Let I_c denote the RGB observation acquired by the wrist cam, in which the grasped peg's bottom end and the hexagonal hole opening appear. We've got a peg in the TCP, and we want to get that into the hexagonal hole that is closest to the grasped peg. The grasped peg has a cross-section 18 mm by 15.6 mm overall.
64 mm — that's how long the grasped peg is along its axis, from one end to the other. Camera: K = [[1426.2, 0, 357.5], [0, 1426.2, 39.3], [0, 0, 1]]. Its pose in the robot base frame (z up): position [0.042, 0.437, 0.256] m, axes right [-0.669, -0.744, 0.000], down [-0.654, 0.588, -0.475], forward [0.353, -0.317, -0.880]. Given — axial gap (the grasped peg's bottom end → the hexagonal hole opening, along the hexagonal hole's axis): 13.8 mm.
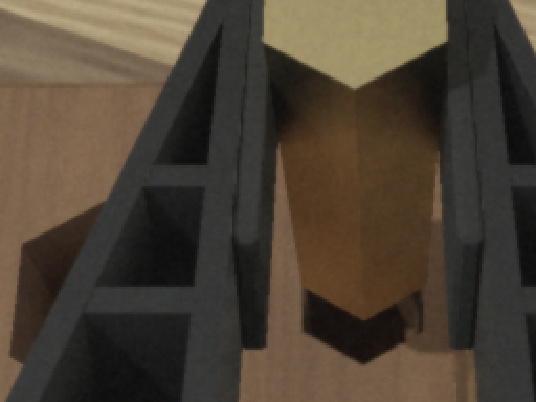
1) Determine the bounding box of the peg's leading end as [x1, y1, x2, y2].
[301, 188, 426, 316]
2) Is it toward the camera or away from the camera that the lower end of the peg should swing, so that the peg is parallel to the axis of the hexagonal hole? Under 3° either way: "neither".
neither
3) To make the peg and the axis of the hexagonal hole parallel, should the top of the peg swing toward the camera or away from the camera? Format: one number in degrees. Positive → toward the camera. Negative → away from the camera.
0
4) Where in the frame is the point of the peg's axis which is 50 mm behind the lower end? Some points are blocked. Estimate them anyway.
x=357, y=68
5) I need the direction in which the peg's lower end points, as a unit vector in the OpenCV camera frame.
[0.02, 0.48, 0.88]
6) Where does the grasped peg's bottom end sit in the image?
x=364, y=251
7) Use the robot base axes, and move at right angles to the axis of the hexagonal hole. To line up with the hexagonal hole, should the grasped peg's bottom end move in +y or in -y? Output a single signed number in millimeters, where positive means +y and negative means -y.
1
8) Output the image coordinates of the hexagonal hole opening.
x=363, y=297
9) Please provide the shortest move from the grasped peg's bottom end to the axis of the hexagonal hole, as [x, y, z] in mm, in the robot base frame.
[-1.1, 1.1, 0.0]
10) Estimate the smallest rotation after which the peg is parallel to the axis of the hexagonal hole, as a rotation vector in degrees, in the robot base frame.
[1, -1, 0]
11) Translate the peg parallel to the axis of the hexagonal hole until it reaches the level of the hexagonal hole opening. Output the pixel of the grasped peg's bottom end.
x=363, y=286
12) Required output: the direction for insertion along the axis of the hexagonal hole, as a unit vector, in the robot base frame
[0.00, 0.00, -1.00]
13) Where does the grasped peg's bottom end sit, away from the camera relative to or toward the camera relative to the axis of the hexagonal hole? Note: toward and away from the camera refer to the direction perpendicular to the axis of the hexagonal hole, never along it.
Away
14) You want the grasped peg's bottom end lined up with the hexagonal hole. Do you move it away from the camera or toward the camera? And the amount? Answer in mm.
Toward, 2 mm
